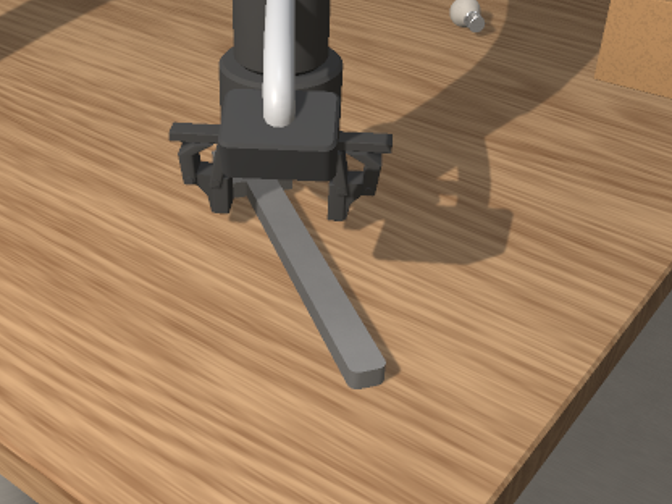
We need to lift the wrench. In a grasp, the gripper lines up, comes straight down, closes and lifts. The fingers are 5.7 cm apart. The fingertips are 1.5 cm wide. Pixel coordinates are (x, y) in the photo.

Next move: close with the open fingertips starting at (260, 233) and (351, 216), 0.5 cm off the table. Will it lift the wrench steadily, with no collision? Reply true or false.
true
